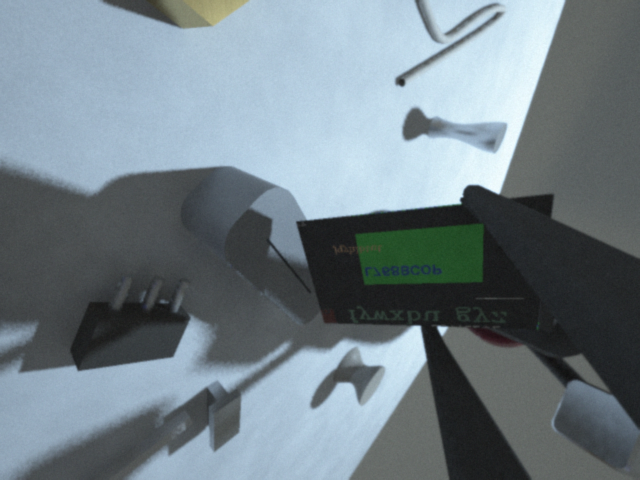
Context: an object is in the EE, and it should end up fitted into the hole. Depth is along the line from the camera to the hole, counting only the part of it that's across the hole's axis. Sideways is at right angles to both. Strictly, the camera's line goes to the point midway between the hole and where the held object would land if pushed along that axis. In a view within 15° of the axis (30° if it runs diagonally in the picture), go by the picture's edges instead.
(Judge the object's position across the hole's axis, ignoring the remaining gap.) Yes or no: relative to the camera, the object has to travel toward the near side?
No
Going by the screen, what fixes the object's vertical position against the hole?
Bring it lower
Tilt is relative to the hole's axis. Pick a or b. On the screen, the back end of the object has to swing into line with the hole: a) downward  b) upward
a
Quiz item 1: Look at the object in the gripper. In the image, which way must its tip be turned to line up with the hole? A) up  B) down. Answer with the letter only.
A
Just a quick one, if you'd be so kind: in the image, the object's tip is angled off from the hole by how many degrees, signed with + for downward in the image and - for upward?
+32°
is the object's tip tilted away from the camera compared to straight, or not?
no
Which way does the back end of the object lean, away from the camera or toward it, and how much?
Away from the camera, 6 degrees.
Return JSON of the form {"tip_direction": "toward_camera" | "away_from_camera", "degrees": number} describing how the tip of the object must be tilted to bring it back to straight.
{"tip_direction": "away_from_camera", "degrees": 6}
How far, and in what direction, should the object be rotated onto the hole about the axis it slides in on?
29 degrees counterclockwise
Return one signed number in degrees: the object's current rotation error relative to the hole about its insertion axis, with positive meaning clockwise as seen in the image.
29
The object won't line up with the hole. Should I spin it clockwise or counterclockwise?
Spin it 29° counterclockwise.
